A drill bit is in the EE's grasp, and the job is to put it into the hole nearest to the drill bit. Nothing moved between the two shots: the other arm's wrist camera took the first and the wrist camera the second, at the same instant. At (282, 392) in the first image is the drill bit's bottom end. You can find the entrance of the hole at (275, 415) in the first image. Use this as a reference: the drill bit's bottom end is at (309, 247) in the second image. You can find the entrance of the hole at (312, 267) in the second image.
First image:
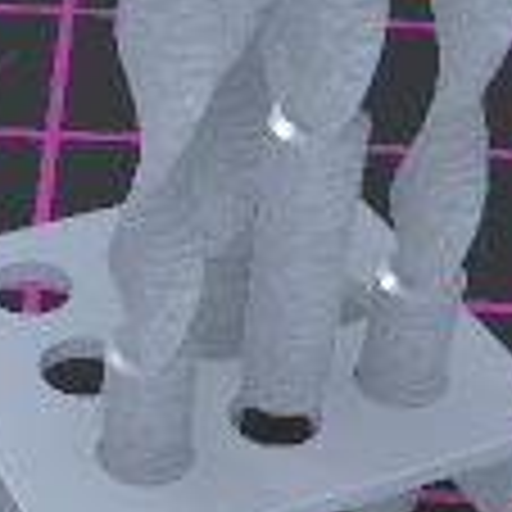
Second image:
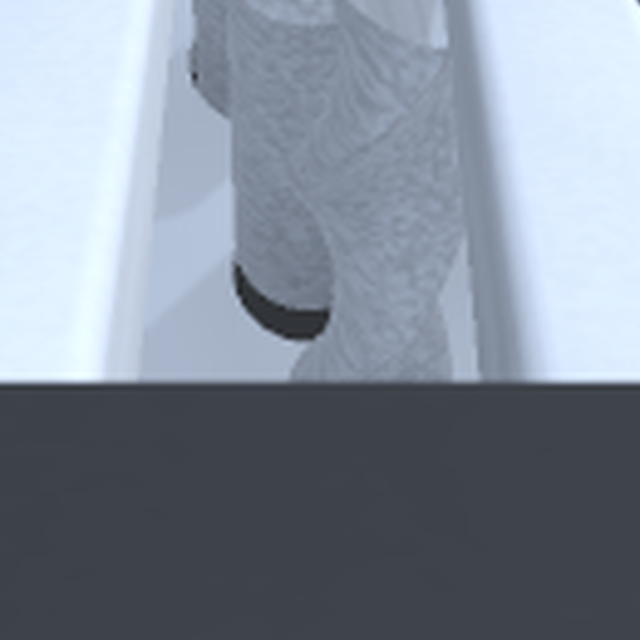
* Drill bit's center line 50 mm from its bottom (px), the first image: (325, 73)
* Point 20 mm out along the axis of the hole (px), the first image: (290, 303)
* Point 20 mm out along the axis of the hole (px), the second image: (312, 146)
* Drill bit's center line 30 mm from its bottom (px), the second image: (309, 54)
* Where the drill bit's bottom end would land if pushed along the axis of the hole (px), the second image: (309, 272)
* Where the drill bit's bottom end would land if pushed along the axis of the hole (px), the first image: (279, 415)
